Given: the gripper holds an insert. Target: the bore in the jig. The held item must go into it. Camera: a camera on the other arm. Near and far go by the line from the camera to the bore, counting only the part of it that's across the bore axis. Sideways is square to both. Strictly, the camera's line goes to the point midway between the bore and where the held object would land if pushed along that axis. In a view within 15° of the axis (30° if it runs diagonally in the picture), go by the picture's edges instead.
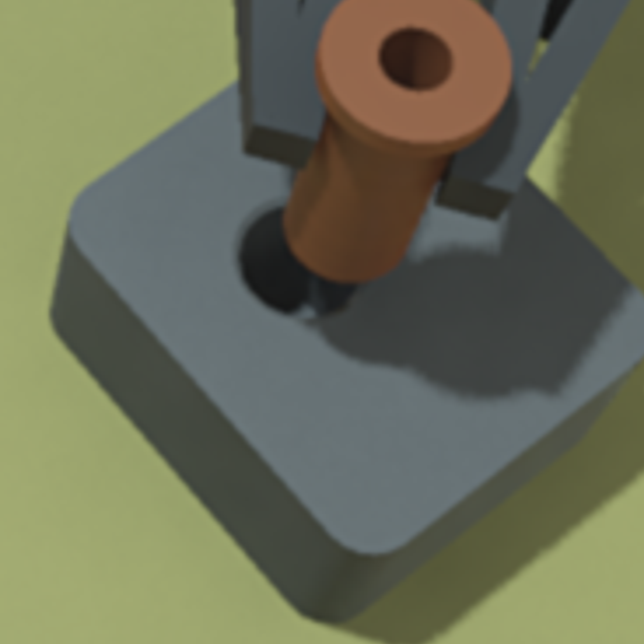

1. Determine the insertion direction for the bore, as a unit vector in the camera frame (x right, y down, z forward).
[-0.02, 0.39, 0.92]
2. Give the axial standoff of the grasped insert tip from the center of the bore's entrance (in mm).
13
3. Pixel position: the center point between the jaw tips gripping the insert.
[376, 173]
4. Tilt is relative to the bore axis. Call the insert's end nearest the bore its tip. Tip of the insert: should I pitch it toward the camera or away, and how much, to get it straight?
Away, 3°
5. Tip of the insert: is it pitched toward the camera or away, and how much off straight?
Toward, 3°
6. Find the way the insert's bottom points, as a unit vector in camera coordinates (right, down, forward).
[-0.03, 0.43, 0.90]
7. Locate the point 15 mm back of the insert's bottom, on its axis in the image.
[388, 125]
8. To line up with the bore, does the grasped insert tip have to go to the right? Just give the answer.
No
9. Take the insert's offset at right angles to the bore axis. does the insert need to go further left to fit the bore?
yes
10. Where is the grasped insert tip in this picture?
[347, 225]
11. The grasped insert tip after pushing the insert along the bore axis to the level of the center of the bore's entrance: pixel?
[317, 294]
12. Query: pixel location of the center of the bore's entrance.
[301, 257]
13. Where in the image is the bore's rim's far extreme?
[323, 206]
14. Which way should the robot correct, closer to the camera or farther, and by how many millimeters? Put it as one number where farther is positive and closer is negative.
+2 mm
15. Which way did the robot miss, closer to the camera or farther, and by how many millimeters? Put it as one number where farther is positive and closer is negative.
-2 mm
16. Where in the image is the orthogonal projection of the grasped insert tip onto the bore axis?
[330, 187]
